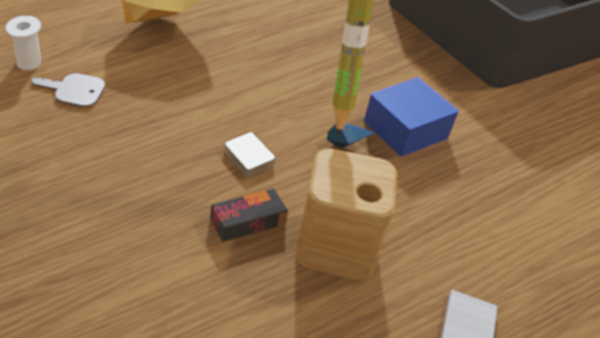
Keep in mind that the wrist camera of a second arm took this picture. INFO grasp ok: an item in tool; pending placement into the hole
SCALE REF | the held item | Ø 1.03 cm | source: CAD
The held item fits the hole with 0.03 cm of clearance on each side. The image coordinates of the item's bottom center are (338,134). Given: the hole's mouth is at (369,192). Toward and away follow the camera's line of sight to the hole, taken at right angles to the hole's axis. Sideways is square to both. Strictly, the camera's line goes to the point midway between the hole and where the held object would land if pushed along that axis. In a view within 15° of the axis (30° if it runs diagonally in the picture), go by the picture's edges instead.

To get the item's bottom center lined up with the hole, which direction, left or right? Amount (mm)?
19.5 mm right
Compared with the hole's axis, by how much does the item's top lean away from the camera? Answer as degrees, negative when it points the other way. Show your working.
If it were straight, the item would be seen about 47° from end-on
It's seen about 64° from end-on
Its top leans 64 - 47 = 17° away from the camera, so its bottom points towards the camera
Answer: +17
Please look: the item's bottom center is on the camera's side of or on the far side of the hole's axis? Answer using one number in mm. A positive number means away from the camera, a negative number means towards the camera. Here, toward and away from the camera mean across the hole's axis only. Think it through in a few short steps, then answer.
Bottom at (338,134), hole at (369,192)
Gap along the axis ≈ 0.3 mm
Pushed straight in, it lands at (338,135)
Its miss has a component of 47.0 px away from the camera
Scale that way ≈ 1.51 px/mm
Offset = 47.0 / 1.51 = 31.1 mm
Answer: +31.1
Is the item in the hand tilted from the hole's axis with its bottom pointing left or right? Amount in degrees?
4 degrees right
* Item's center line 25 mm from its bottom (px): (346,87)
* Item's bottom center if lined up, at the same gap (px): (369,191)
